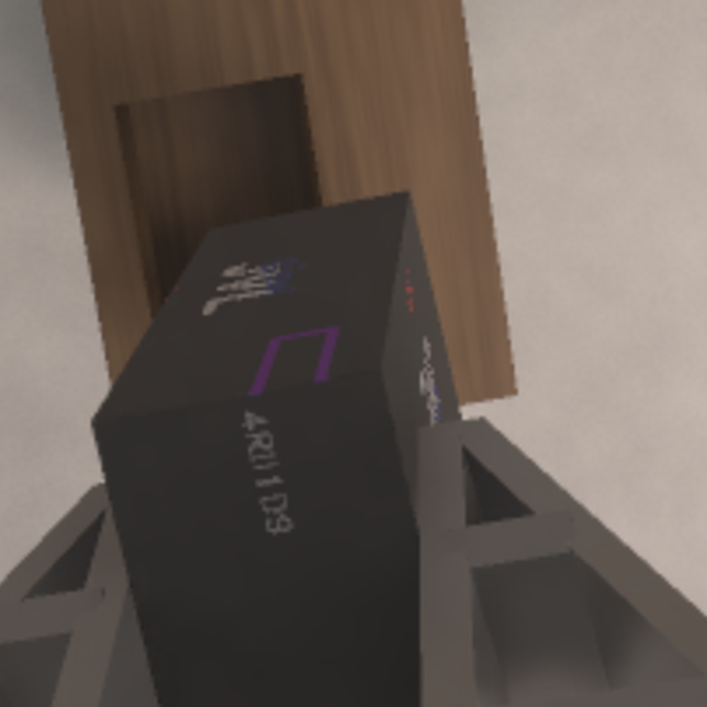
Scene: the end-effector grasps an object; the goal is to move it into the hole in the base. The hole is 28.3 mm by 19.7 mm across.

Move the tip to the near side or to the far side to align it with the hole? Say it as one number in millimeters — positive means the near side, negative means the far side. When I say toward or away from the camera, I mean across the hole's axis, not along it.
8
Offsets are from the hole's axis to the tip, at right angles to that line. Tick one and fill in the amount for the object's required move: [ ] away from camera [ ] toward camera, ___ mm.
Toward camera, 8 mm
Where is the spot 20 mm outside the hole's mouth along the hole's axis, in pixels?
[236, 290]
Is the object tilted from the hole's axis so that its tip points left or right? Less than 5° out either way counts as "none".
Right
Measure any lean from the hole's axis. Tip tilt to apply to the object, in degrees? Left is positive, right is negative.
+10°
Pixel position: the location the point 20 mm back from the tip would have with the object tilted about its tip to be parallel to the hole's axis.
[369, 457]
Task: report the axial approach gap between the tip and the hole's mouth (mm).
19
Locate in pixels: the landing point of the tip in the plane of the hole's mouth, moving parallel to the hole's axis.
[323, 277]
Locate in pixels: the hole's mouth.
[229, 219]
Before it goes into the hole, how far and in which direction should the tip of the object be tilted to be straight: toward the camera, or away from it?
5° toward the camera
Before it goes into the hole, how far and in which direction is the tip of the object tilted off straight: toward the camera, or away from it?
5° away from the camera
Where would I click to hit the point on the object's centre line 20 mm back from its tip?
[321, 443]
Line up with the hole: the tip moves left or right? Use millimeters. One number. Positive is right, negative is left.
-9
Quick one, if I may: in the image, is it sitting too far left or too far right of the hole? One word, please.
right
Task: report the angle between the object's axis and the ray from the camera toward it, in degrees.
21
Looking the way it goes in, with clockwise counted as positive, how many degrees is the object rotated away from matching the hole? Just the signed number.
-4
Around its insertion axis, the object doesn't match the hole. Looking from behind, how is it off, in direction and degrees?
Counter-clockwise by 4°
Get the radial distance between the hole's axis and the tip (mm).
12
